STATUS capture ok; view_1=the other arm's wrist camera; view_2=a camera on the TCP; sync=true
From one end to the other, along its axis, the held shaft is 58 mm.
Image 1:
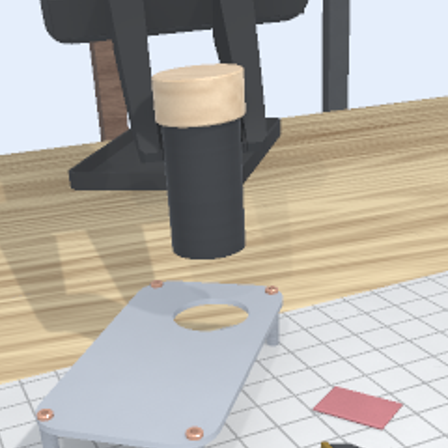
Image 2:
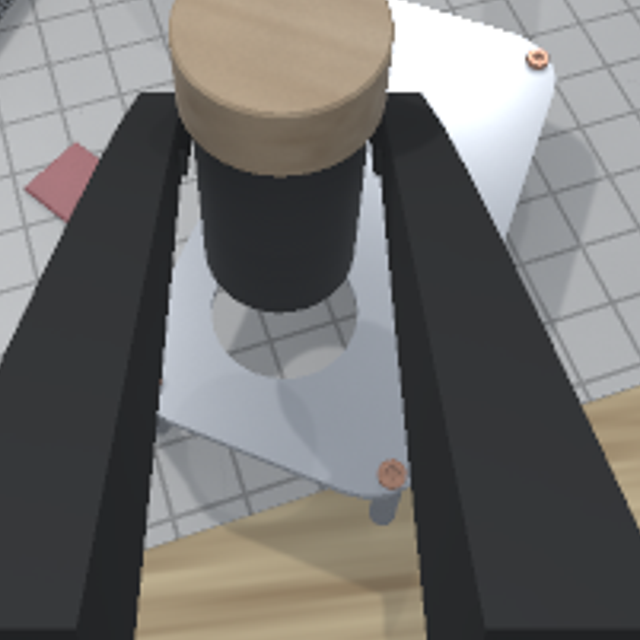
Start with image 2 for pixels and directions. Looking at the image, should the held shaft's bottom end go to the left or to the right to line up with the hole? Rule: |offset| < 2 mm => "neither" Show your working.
Bottom at (279, 244), hole at (284, 309)
Gap along the axis ≈ 26.0 mm
Pushed straight in, it lands at (279, 311)
Its miss has a component of 4.7 px to the left
Scale that way ≈ 5.28 px/mm
Offset = 4.7 / 5.28 = 0.9 mm
Final answer: neither
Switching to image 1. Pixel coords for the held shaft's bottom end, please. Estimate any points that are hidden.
(208, 246)
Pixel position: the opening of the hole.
(210, 314)
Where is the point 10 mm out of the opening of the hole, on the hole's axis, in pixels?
(209, 288)
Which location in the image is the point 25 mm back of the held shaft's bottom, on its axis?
(204, 175)
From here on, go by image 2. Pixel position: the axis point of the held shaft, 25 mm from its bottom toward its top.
(280, 164)
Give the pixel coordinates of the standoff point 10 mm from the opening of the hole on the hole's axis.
(284, 285)
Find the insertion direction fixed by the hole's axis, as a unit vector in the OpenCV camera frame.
[0.00, 0.56, 0.83]
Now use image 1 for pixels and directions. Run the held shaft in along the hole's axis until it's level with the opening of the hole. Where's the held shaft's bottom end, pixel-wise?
(213, 313)
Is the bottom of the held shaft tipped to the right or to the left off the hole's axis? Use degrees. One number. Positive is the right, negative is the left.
0
